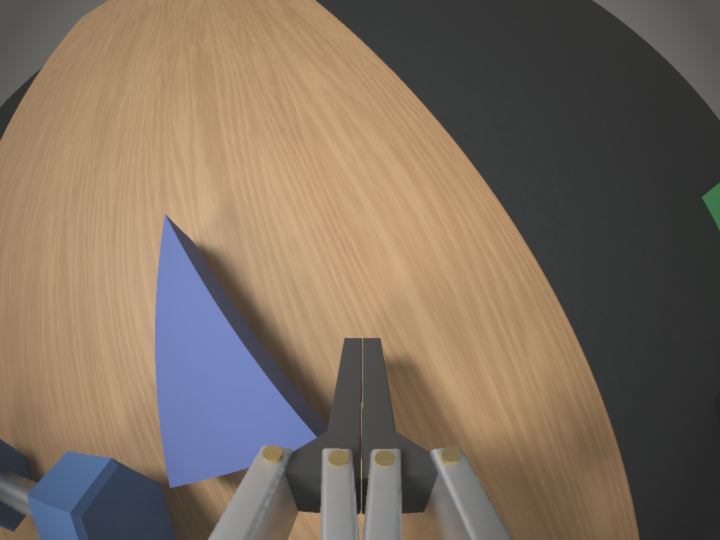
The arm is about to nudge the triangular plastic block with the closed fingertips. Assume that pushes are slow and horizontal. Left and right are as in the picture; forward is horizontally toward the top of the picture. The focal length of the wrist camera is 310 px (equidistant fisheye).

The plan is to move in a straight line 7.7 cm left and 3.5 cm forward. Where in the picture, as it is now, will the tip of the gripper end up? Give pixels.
(193, 274)

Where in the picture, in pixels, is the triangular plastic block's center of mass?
(217, 375)

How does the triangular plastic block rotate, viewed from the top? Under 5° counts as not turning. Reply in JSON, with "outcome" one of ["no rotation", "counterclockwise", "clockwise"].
{"outcome": "counterclockwise"}

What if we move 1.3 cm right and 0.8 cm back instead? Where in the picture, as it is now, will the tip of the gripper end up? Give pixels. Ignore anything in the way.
(395, 381)
